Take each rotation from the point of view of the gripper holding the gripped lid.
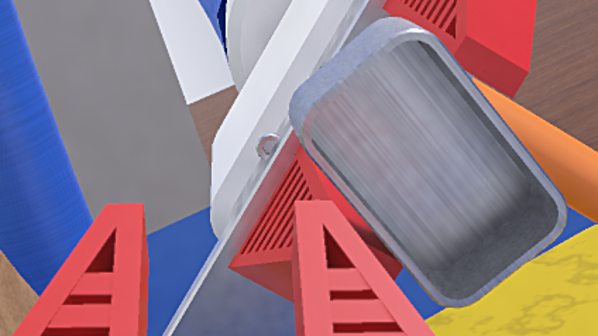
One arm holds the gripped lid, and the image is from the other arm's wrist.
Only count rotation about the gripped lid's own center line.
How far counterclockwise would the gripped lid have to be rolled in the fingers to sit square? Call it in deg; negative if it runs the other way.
-20
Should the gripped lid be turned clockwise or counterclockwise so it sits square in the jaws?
Clockwise
